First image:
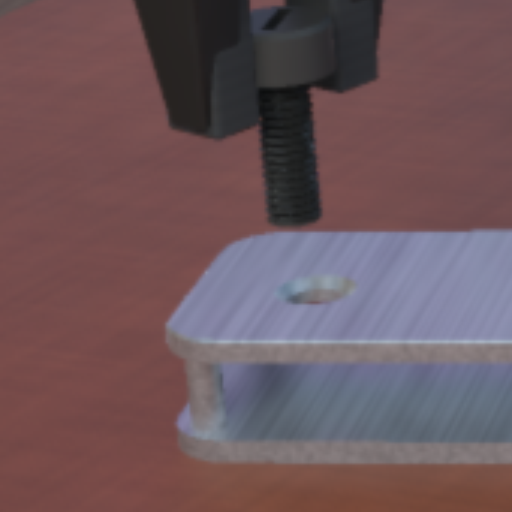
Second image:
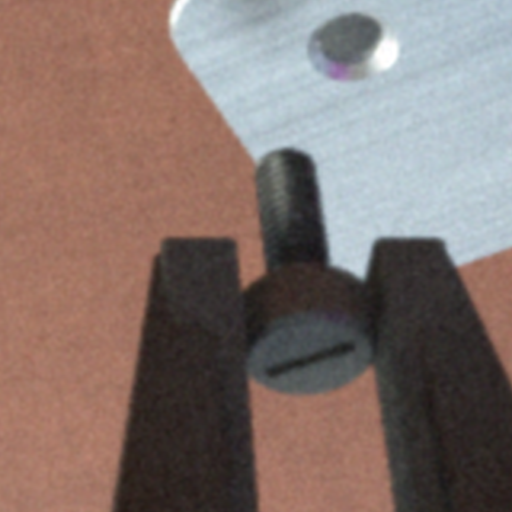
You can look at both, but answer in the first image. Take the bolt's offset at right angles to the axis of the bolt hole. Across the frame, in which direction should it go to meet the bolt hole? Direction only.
right

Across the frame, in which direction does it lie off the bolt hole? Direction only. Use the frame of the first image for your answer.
left

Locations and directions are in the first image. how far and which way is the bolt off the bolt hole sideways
2.0 mm left

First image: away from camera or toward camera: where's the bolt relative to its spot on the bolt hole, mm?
toward camera, 11.7 mm

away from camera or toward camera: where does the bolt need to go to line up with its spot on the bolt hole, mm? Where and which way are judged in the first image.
away from camera, 11.7 mm

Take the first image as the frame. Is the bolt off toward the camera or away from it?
toward
